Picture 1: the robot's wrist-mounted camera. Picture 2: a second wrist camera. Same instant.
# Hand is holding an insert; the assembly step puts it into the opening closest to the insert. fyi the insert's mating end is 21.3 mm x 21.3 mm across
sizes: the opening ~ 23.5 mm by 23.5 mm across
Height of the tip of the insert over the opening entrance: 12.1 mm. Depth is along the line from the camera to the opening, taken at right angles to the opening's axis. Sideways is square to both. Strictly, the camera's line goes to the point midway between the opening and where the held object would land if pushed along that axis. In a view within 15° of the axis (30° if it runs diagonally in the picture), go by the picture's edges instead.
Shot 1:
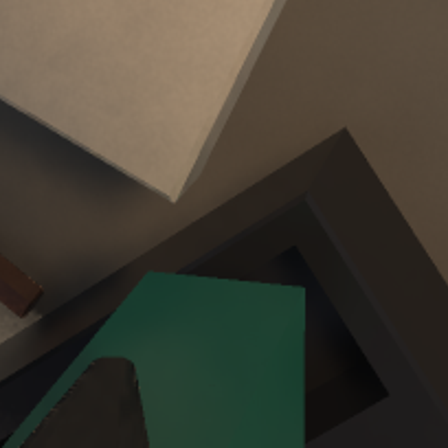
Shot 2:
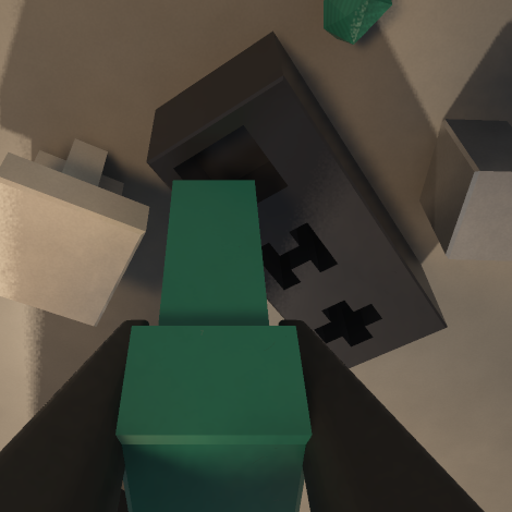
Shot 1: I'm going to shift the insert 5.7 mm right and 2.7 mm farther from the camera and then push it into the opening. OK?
No. Turn the insert 35° counterclockwise, as seen from its rear end. Then make that move, and guide it straight in.
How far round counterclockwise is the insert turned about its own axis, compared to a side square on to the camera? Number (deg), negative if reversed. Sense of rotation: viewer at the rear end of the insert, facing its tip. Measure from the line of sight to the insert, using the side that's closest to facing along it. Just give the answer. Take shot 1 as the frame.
28
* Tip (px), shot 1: (224, 360)
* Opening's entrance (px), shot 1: (273, 359)
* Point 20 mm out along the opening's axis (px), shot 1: (238, 433)
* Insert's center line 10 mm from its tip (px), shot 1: (203, 397)
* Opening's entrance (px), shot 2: (231, 177)
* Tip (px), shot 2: (213, 213)
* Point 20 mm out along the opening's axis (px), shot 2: (233, 218)
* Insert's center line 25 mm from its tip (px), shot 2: (213, 274)
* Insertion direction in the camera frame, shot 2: [0.00, -0.61, 0.79]
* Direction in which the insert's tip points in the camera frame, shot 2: [0.00, -0.61, 0.79]
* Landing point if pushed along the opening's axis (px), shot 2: (213, 189)
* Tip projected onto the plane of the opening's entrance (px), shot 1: (246, 321)
